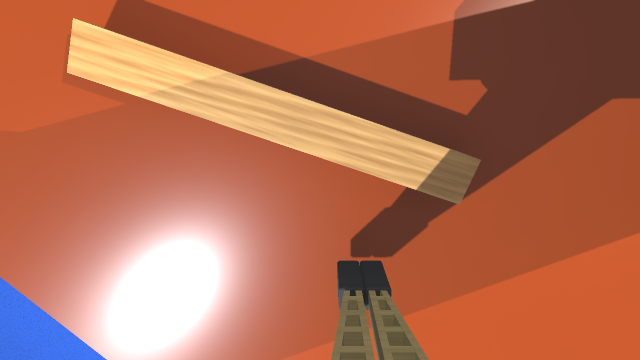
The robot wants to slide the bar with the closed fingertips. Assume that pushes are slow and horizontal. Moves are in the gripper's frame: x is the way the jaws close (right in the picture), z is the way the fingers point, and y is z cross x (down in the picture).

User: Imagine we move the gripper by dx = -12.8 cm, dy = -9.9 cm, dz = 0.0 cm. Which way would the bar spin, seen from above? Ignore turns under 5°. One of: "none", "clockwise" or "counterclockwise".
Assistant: none

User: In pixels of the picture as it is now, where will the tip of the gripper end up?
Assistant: (30, 45)

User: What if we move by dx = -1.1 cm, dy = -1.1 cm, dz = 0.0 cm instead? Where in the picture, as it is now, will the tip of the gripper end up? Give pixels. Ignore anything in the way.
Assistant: (335, 247)
